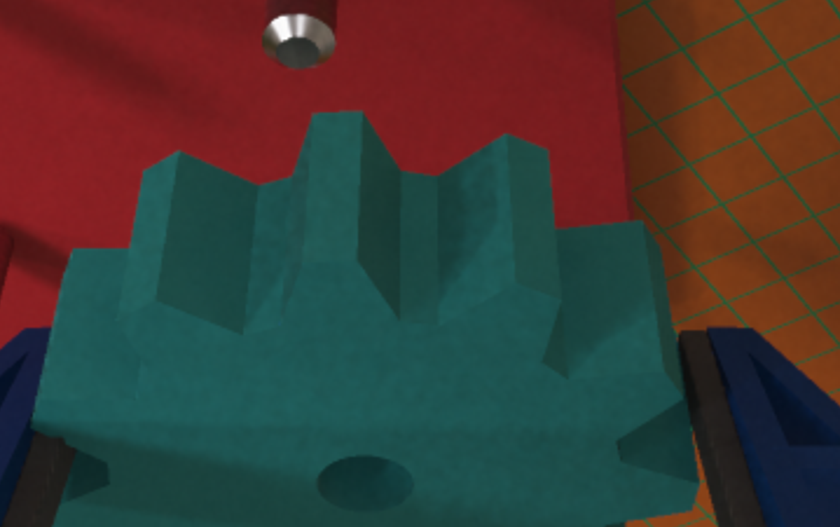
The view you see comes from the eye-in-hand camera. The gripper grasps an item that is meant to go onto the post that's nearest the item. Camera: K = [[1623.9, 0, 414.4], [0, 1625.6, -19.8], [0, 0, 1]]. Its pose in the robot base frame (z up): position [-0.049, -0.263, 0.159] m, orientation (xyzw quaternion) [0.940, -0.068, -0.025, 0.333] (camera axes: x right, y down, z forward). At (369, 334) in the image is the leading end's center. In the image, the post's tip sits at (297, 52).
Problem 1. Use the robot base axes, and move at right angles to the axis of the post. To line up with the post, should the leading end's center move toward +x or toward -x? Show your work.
Move to the right ≈ -7.6 mm, along [0.98, -0.21, 0.00]
Move further from the camera ≈ -7.6 mm, along [-0.21, -0.98, 0.00]
x: -7.6 × 0.98 + -7.6 × -0.21 = -5.9 mm
=> -x
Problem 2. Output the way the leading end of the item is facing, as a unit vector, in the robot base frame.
[0.00, 0.00, -1.00]
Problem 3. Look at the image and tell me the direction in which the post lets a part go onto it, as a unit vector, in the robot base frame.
[0.00, 0.00, -1.00]
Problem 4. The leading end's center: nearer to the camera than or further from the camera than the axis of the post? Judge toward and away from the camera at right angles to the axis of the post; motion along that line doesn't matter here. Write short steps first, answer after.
Leading end at (369, 334), post at (297, 52)
Gap along the axis ≈ 26.0 mm
Pushed straight on, it lands at (375, 116)
Its miss has a component of 59.8 px further from the camera
Scale that way ≈ 7.84 px/mm
Offset = 59.8 / 7.84 = 7.6 mm
=> Further
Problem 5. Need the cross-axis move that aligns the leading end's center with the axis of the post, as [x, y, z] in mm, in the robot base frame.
[-5.8, 9.1, 0.0]
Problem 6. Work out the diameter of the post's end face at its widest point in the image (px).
43 px
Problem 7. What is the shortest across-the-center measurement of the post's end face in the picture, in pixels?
32 px
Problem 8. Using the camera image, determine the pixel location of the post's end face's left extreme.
(276, 51)
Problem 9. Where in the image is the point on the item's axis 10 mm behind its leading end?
(366, 436)
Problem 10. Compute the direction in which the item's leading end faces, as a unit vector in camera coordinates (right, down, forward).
[0.00, -0.63, 0.78]
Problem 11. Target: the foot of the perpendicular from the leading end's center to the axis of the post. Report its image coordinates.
(279, 268)
